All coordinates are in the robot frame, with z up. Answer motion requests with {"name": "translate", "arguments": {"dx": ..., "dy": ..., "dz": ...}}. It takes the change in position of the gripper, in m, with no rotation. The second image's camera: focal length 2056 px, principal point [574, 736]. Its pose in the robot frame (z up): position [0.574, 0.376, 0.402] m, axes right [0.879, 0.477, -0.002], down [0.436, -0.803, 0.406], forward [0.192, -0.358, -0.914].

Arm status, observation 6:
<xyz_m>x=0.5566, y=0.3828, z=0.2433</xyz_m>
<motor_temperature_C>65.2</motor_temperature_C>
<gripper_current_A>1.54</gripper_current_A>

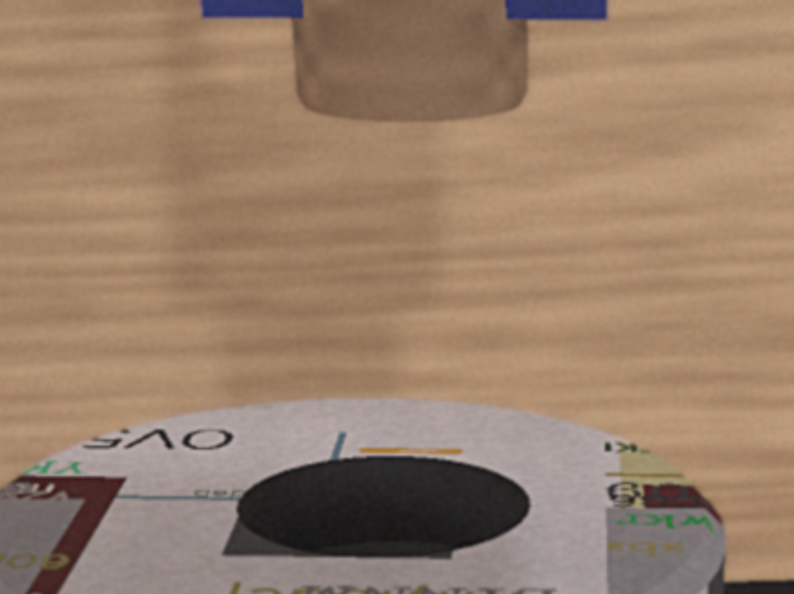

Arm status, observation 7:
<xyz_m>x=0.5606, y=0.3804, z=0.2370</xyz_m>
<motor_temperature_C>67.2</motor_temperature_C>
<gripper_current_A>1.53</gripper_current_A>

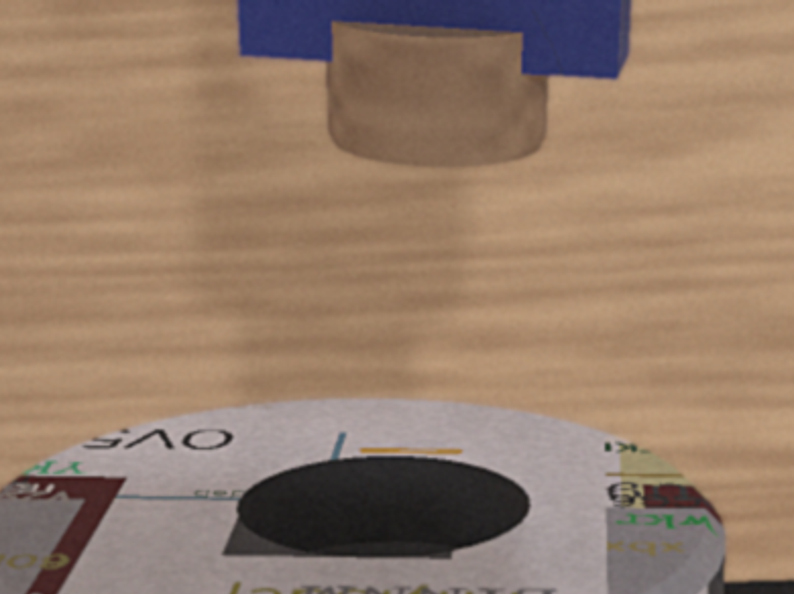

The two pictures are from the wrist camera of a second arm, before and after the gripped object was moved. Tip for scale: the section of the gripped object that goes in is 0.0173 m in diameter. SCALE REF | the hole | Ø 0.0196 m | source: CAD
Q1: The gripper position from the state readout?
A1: x=0.5606, y=0.3804, z=0.2370
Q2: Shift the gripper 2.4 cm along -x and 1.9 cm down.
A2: {"name": "translate", "arguments": {"dx": -0.0240, "dy": 0.0000, "dz": -0.0190}}
